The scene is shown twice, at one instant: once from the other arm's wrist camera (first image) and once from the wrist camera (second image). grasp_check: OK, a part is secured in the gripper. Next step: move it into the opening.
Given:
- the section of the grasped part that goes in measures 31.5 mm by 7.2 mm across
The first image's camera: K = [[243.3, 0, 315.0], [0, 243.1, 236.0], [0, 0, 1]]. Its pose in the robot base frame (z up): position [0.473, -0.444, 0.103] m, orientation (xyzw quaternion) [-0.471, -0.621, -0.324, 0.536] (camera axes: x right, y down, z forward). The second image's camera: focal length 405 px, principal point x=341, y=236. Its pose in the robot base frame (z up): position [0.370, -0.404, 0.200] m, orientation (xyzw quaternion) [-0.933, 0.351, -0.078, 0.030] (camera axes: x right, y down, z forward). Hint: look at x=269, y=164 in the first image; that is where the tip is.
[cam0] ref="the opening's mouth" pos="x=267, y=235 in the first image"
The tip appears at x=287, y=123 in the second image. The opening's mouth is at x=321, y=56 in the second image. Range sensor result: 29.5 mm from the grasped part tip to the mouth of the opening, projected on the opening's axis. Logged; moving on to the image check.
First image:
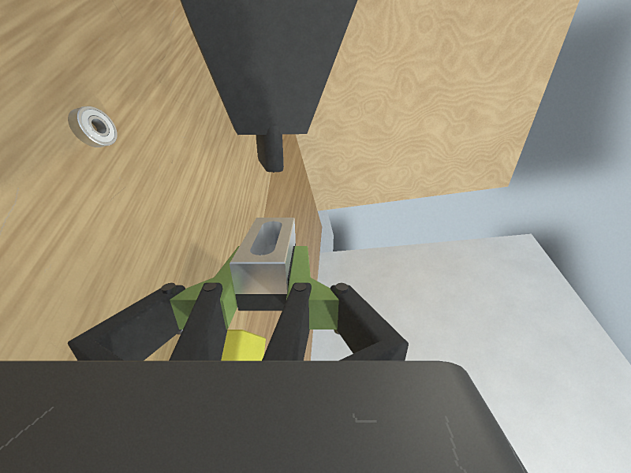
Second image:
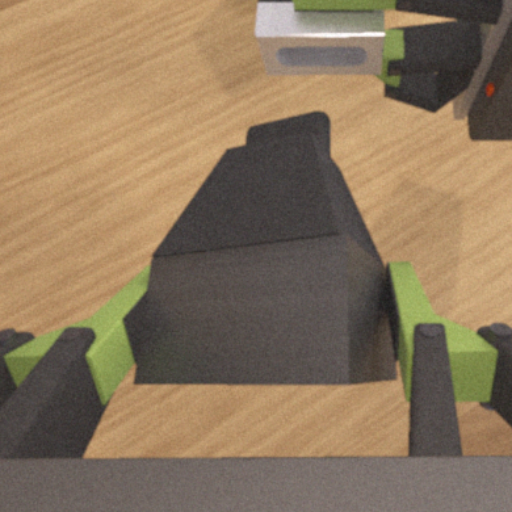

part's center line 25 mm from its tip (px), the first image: x=265, y=99
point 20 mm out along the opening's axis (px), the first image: x=263, y=192
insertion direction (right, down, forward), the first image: [0.00, 0.90, 0.44]
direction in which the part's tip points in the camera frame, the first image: [-0.02, 0.89, 0.46]
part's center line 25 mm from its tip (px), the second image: x=284, y=189
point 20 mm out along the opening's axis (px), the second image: x=320, y=102
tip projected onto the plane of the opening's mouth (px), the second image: x=291, y=54
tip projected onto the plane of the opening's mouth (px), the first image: x=274, y=226
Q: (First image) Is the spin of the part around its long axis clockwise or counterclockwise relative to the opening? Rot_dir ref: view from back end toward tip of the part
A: counterclockwise
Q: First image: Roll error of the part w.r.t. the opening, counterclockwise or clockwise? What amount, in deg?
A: 19° counterclockwise
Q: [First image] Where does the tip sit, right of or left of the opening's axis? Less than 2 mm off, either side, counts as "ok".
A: right
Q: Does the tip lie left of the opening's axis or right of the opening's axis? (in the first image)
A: right
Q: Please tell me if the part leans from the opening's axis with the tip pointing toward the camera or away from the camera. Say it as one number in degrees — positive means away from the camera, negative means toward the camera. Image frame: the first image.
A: 1
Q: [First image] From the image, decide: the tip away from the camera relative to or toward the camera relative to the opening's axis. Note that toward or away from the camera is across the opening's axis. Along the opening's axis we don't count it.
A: away
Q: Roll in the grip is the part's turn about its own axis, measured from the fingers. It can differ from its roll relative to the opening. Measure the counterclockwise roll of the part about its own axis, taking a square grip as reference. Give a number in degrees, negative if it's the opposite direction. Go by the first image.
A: 19
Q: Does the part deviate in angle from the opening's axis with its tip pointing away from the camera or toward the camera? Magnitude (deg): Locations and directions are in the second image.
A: 1° away
